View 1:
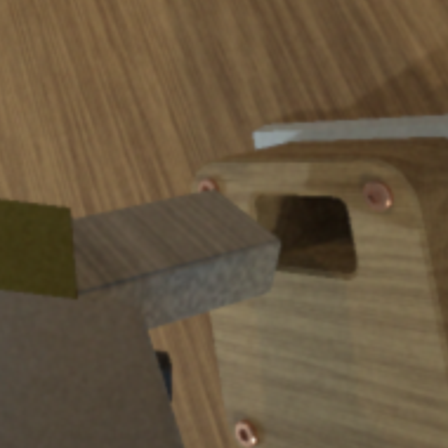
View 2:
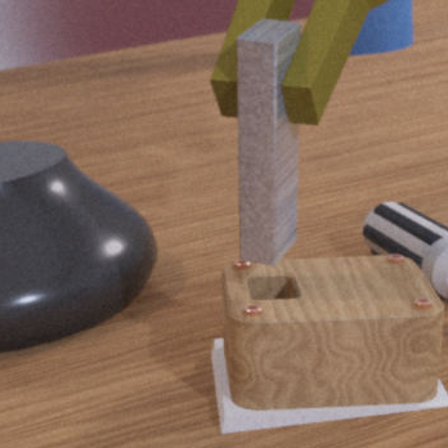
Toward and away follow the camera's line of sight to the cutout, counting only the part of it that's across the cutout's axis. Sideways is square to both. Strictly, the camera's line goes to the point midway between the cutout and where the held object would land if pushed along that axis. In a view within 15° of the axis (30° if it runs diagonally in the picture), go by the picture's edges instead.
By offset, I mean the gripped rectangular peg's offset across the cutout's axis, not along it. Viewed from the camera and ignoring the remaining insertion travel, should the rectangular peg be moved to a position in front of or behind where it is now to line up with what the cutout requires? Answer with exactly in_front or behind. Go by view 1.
in_front

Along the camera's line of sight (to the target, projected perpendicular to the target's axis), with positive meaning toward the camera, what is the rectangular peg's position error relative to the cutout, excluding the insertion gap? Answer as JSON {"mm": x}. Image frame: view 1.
{"mm": -2.8}

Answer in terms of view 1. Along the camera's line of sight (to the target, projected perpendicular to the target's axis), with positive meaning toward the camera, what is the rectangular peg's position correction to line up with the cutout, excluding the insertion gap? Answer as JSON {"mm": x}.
{"mm": 2.8}

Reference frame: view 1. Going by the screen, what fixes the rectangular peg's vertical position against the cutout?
Bring it lower

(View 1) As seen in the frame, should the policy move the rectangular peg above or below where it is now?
Below

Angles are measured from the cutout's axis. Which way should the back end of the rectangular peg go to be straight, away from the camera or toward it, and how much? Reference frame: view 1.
Toward the camera, 8 degrees.

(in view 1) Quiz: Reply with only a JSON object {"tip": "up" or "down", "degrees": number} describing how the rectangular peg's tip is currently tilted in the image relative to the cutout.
{"tip": "down", "degrees": 3}

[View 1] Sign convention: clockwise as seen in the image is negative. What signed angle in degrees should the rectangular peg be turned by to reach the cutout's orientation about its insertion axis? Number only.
27

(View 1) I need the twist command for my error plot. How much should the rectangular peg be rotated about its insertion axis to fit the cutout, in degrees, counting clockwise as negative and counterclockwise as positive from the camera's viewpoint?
27°

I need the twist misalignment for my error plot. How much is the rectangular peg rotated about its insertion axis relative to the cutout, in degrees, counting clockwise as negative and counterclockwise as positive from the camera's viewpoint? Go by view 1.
-27°
